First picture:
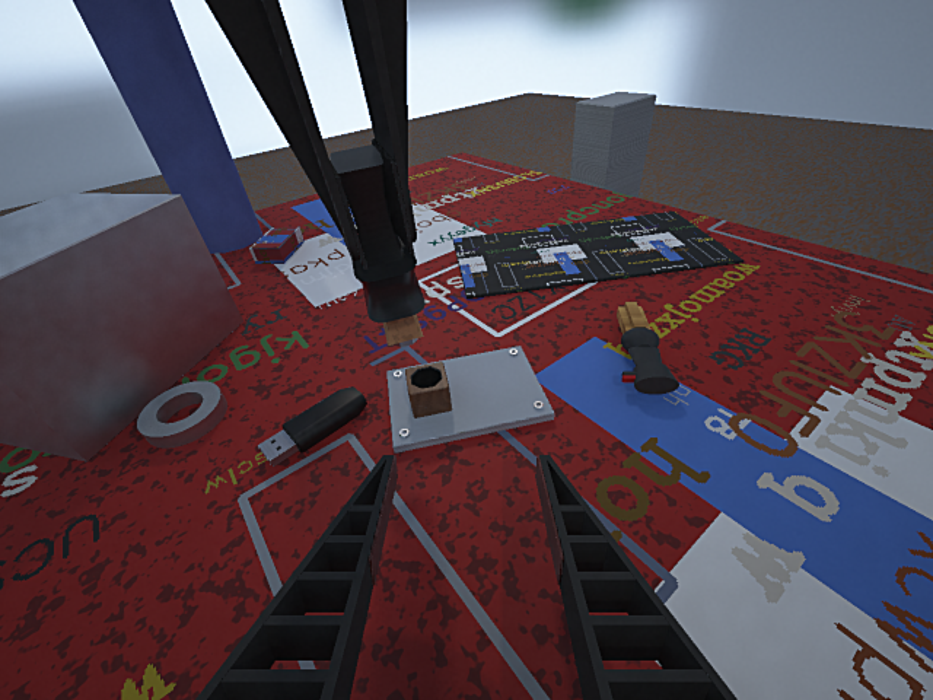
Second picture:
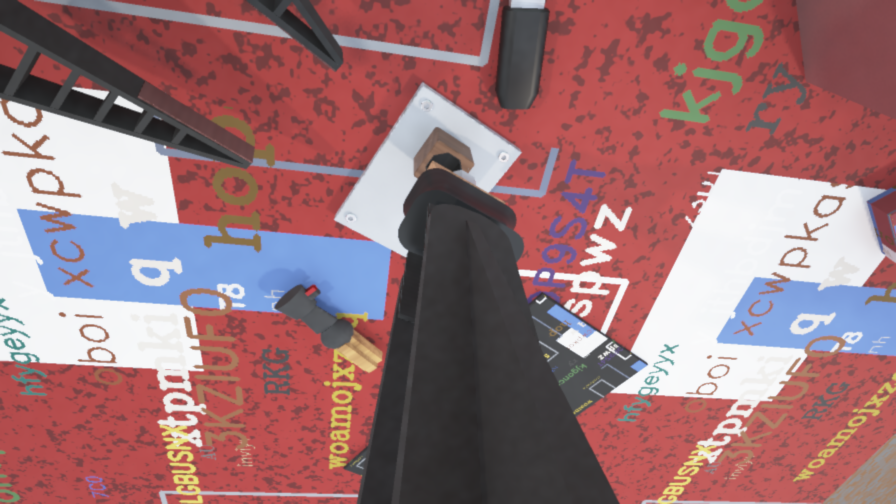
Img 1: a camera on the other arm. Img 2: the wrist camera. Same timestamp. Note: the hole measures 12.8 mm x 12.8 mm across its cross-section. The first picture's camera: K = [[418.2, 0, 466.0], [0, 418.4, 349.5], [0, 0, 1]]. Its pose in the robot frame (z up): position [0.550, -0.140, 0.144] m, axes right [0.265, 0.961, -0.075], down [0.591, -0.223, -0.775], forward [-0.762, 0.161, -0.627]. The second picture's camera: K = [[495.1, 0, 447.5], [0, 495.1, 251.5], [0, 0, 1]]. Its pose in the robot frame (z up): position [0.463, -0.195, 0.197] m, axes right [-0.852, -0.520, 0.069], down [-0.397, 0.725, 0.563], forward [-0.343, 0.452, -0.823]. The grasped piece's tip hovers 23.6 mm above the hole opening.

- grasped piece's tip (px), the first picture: (404, 336)
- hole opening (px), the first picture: (426, 377)
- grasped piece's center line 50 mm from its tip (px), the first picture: (374, 224)
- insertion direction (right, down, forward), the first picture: [0.07, 0.78, 0.63]
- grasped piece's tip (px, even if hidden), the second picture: (458, 187)
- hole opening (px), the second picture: (444, 170)
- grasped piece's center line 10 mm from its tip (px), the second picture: (459, 198)
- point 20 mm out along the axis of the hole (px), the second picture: (447, 193)
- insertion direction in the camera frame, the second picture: [-0.07, -0.56, 0.82]
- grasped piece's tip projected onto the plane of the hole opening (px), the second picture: (453, 159)
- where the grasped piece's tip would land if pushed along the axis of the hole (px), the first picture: (413, 379)

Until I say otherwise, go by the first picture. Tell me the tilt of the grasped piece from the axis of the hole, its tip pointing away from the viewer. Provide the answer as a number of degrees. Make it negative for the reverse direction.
6

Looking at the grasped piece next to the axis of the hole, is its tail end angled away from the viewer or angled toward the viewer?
toward

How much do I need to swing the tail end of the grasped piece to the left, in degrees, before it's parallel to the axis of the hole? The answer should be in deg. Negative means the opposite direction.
-2
